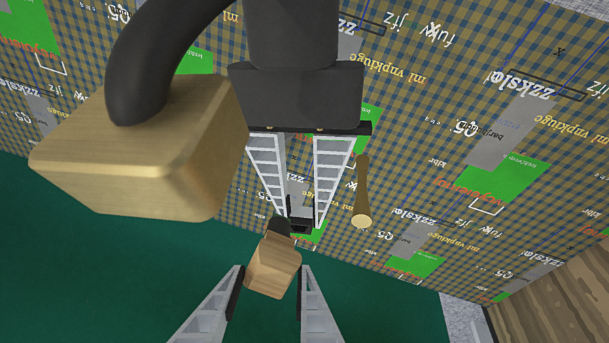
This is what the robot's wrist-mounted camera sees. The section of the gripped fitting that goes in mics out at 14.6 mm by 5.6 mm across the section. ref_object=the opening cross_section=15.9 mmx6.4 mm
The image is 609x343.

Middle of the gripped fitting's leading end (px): (280, 218)
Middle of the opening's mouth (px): (299, 228)
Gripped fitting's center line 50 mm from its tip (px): (273, 261)
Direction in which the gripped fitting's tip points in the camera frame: [0.00, -0.33, 0.94]
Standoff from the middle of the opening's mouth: 11.4 mm
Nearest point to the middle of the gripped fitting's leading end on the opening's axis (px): (296, 238)
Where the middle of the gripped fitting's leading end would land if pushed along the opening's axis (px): (284, 210)
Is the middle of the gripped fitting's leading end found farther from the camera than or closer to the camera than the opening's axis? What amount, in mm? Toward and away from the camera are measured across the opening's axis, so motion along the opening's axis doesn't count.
Closer, 13.3 mm
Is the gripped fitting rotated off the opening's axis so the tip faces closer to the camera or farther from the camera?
Farther
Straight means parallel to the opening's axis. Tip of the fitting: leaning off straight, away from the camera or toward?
Away
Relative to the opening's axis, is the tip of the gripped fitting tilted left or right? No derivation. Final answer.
Left
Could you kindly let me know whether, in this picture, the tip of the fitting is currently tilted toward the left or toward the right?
The tip is tilted toward the left.
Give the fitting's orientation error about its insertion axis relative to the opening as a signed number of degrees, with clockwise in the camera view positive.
25.3°
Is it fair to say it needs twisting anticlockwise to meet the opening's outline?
Yes
